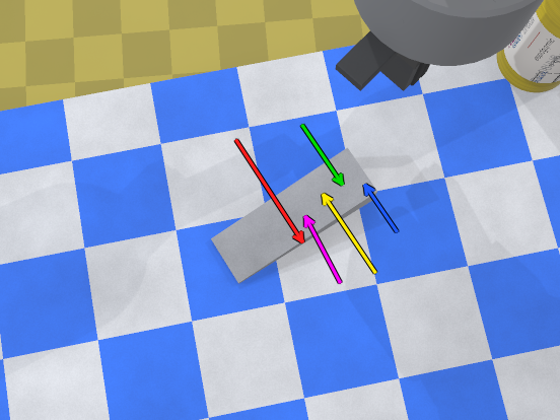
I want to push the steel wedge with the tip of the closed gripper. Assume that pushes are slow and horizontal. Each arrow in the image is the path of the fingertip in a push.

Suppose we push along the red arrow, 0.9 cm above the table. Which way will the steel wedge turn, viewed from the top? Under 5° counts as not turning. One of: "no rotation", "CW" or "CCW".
CCW
